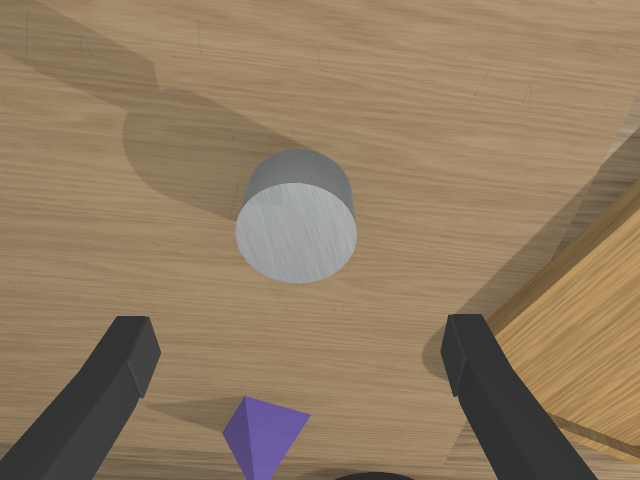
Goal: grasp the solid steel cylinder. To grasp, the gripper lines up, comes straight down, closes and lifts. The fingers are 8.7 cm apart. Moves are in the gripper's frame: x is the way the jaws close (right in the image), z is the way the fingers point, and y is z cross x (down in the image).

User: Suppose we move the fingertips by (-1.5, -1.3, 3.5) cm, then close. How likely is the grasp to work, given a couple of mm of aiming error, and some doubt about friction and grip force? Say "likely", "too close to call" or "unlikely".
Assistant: unlikely

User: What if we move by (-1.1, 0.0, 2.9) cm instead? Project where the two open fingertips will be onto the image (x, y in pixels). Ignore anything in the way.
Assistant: (149, 273) and (392, 271)

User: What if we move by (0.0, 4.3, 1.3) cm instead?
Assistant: (191, 387) and (418, 385)

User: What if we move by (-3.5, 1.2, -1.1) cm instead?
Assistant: (35, 392) and (327, 390)

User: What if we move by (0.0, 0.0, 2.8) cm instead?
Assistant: (180, 276) and (425, 274)
